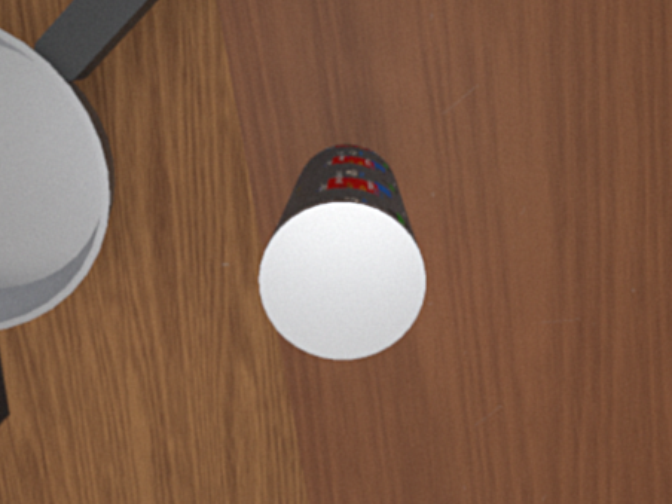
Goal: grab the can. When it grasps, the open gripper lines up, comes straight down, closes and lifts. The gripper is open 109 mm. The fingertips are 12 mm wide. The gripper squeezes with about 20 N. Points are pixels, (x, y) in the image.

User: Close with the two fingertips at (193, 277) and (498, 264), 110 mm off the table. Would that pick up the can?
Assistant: Yes.
